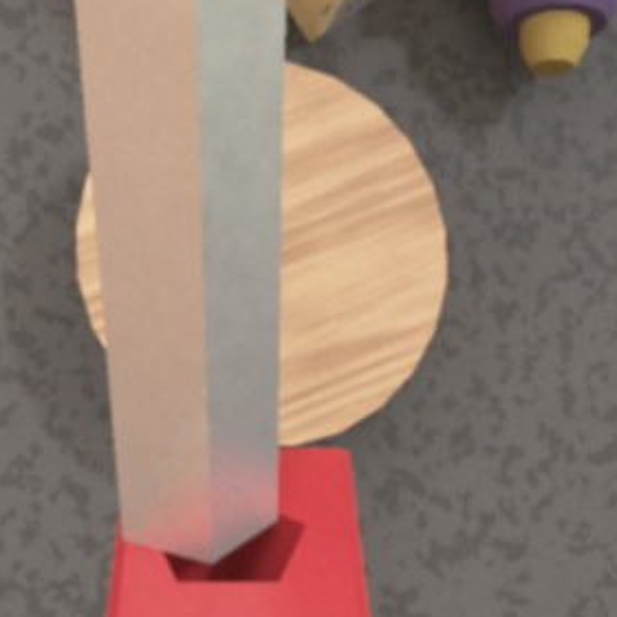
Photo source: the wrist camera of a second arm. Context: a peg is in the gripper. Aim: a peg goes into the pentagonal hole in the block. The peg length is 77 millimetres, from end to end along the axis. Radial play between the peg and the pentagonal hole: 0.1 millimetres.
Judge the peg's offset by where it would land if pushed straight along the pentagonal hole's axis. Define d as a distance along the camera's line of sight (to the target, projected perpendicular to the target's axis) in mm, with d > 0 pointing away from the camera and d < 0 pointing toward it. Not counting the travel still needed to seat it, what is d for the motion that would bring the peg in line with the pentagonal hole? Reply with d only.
-4.8
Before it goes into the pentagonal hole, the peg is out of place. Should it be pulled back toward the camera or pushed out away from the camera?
Pulled back
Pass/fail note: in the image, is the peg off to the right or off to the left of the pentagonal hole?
Off to the left
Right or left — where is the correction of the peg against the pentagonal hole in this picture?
Right
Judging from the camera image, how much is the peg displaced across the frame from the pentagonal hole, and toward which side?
3.8 mm toward the left
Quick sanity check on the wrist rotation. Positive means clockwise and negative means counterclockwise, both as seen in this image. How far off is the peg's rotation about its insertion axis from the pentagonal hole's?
24°
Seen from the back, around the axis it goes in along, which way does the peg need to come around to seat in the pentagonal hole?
Counterclockwise
